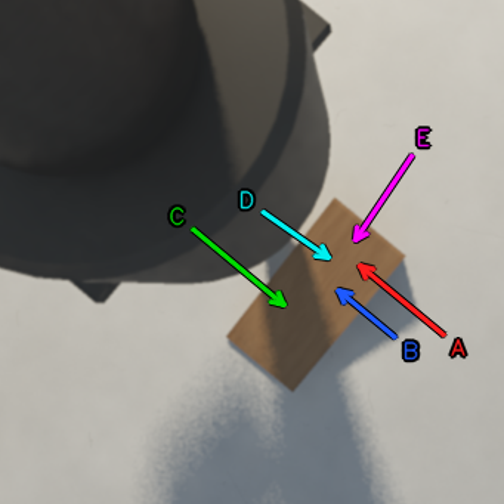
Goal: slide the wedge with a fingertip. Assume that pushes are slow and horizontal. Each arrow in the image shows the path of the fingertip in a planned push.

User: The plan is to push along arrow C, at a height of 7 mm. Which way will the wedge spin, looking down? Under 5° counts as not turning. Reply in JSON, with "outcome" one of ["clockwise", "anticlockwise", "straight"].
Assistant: {"outcome": "anticlockwise"}
